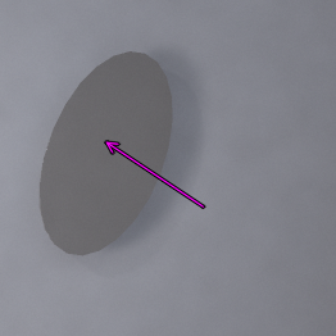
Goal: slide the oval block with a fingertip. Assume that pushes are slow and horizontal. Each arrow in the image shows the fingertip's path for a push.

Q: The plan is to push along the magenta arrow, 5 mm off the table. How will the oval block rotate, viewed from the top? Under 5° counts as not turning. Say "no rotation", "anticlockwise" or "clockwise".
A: anticlockwise
